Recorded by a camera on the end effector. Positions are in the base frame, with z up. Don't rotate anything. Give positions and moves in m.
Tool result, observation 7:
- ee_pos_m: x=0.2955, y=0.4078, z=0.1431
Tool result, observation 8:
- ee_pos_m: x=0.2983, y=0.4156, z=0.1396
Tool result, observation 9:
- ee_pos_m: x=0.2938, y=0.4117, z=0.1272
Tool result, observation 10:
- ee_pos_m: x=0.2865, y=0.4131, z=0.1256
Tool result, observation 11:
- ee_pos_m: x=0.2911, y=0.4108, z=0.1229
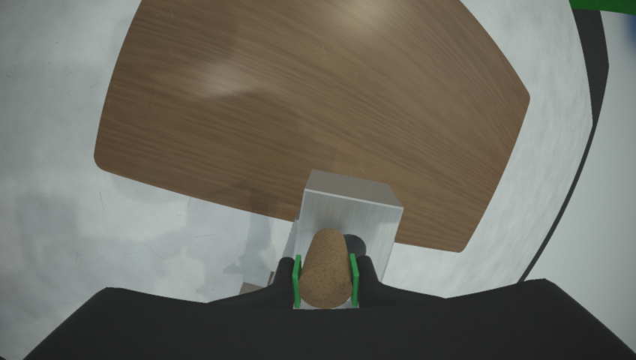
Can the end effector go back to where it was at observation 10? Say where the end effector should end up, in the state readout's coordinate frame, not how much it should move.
x=0.2865, y=0.4131, z=0.1256
